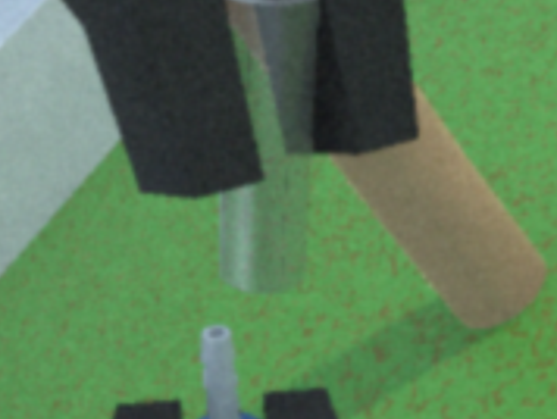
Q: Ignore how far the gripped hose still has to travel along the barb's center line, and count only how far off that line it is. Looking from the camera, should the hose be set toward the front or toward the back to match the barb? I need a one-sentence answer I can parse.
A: It should be set toward the front.
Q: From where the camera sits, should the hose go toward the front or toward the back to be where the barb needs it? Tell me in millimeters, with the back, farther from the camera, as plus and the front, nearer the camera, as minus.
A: -2 mm
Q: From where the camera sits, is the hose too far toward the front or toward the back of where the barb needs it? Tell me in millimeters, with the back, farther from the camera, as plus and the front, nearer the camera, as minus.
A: +2 mm
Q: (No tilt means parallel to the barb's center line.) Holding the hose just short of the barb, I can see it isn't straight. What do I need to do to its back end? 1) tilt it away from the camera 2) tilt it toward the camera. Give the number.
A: 2
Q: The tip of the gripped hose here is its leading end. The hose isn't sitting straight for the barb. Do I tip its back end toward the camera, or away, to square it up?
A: Toward
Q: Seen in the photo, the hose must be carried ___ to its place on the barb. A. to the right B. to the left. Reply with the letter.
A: B
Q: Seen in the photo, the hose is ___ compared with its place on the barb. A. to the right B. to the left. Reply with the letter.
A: A
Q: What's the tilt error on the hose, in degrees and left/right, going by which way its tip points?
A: 5° left
